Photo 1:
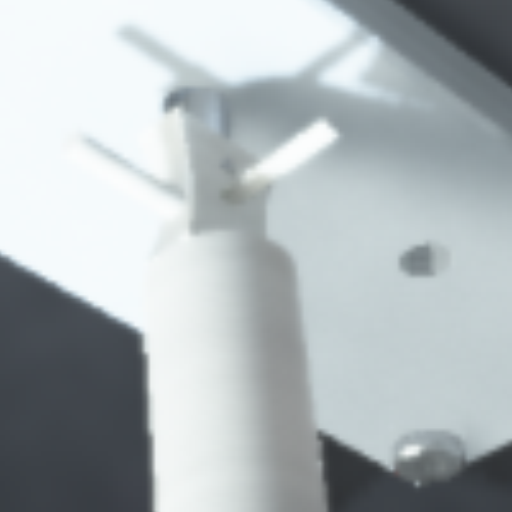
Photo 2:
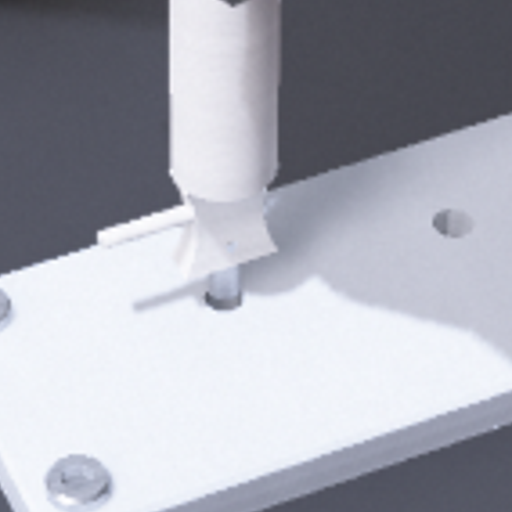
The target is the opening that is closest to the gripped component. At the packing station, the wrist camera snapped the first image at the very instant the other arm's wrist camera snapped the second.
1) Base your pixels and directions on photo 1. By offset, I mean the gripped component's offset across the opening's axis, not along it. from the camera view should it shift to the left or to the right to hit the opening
to the left

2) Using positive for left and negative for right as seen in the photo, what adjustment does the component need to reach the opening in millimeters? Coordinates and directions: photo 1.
+1 mm

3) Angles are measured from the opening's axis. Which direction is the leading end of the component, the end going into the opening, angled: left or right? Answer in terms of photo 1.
left

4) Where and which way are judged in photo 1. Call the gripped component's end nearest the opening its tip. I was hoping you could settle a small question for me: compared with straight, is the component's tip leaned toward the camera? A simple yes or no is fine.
No

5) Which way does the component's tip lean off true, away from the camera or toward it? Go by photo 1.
Away

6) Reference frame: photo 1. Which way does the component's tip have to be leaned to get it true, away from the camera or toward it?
Toward
